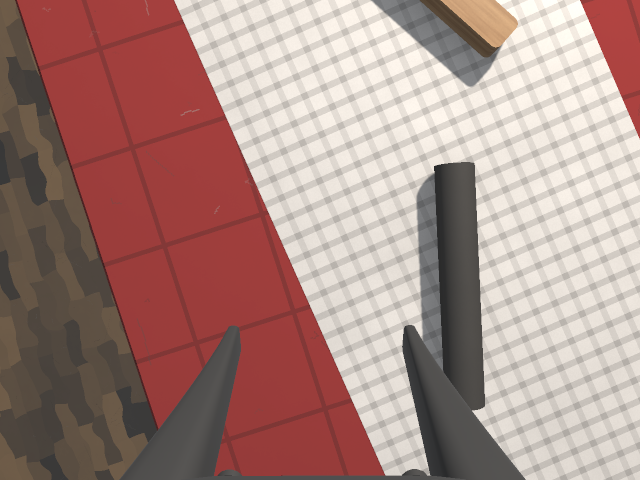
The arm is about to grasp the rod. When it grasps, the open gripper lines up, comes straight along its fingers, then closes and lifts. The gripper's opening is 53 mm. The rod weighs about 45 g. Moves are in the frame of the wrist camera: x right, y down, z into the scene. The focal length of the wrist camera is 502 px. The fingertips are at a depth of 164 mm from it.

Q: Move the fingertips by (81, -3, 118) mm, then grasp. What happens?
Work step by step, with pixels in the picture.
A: Open fingertips: (418, 290) and (513, 290)
Their height above the table: 9 mm
Way in: clear.
The fingers overlap it by 16 mm from their tips.
Width at the pads: 21 mm
Once gripped, the pads press on it head-on.
Weight: about 45 g
Center of mass: (459, 284)
The pads can hold that.
Answer: It's held firmly, and lifts cleanly.
